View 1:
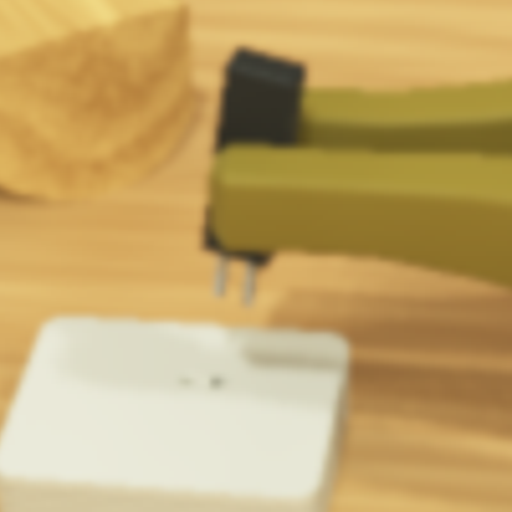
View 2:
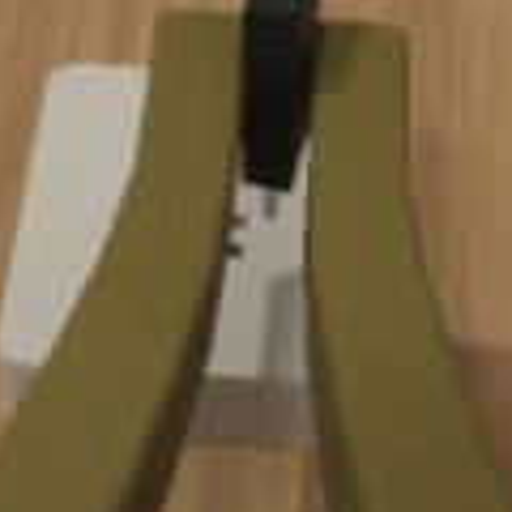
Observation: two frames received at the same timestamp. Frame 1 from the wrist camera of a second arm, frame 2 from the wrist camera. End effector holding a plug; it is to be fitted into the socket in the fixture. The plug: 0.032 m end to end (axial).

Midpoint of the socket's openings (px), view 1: (202,379)
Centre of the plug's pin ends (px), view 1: (233,298)
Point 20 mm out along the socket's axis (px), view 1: (194,236)
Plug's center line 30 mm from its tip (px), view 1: (264,76)
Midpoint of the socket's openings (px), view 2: (236,234)
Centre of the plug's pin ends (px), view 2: (274,196)
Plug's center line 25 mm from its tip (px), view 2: (281,24)
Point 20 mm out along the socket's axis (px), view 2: (246,82)
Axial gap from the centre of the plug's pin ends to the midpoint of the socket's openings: 9.5 mm
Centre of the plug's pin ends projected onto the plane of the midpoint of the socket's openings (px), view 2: (269,265)
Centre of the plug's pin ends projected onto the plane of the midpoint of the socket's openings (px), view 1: (236,365)

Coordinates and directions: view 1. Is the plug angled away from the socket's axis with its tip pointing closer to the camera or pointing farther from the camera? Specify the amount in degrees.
Farther, 3 degrees

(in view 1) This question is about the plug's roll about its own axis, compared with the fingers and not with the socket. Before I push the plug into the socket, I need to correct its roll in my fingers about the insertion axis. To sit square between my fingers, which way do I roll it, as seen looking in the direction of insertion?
Counterclockwise

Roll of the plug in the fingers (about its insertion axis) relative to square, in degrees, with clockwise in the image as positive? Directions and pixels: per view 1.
10°

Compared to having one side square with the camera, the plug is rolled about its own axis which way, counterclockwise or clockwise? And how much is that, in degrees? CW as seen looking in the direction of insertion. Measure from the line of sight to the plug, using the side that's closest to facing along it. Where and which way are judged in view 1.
Hard to tell from this view: somewhere between 21 degrees clockwise and 27 degrees counterclockwise. A closer look or another angle would help.

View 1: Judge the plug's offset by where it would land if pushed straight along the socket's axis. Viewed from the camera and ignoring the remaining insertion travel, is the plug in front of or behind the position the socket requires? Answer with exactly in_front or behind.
behind

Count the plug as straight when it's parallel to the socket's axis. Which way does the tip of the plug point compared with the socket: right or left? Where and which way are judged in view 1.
Left

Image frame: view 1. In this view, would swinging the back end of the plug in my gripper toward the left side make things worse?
No

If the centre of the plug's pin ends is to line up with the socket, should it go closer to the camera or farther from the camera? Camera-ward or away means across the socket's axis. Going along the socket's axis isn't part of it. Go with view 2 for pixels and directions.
Farther

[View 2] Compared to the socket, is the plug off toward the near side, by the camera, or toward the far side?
Toward the near side, 3.5 mm.
